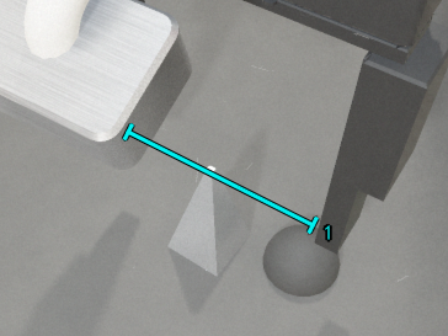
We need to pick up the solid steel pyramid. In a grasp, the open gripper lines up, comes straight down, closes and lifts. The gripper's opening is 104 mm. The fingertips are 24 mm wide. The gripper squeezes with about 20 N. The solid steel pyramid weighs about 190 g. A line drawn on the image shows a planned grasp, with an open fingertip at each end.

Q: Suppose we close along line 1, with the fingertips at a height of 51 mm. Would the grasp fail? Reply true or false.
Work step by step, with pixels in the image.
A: Open fingertips: (128, 131) and (312, 225)
Way in: clear.
The fingers overlap it by 12 mm from their tips.
Width at the pads: 7 mm
Once gripped, the pads press on it about 15° from head-on.
Weight: about 190 g
Center of mass: (209, 222), 0 mm horizontally from the middle of where it's gripped
The pads can hold that.
Answer: false
